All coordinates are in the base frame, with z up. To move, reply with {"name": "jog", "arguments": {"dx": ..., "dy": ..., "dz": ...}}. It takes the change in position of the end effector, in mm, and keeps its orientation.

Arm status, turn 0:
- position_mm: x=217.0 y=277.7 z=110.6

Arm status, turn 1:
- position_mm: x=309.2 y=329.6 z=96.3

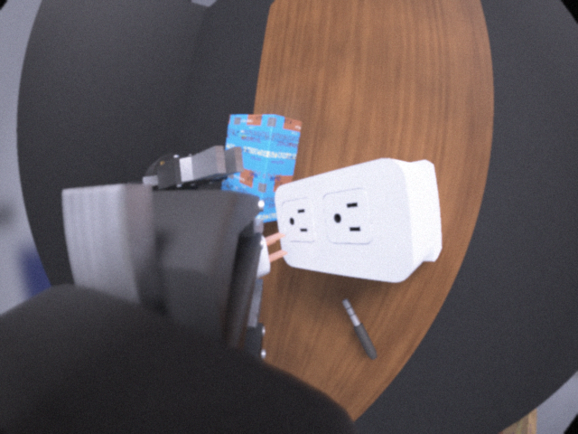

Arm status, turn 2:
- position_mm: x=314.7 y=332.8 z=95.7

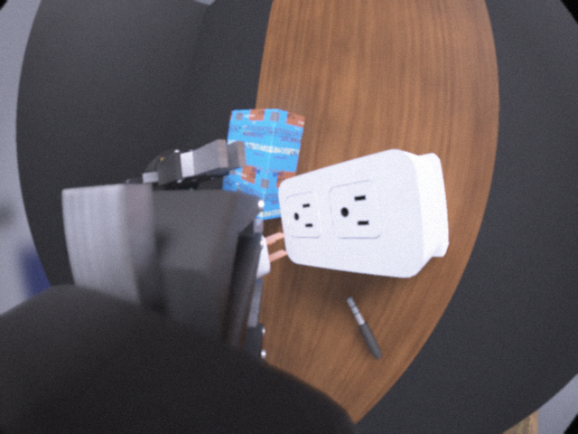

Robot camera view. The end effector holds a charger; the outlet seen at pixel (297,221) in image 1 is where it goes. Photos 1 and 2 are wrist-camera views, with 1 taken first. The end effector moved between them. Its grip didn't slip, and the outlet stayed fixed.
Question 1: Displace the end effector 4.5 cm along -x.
{"name": "jog", "arguments": {"dx": -45.0, "dy": 0.0, "dz": 0.0}}
